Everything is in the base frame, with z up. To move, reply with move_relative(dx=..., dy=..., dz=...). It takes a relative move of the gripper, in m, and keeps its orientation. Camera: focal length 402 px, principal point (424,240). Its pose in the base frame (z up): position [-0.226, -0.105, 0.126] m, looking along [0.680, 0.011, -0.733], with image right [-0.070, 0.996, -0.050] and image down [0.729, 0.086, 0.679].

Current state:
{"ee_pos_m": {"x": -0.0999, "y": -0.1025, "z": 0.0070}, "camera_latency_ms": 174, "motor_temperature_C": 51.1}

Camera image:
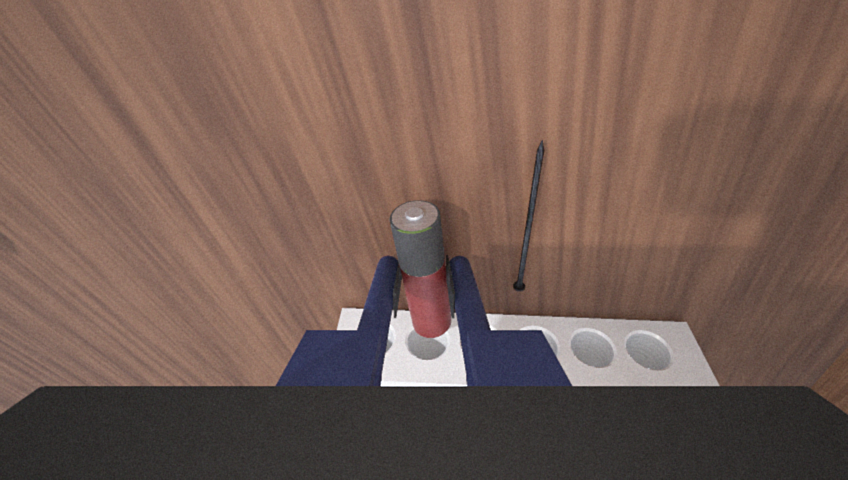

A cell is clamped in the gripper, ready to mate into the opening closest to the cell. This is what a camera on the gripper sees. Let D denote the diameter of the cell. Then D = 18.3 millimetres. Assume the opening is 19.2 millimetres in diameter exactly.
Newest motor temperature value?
51.1 C
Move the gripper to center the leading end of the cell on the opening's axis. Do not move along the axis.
move_relative(dx=0.0001, dy=-0.0018, dz=0.0047)
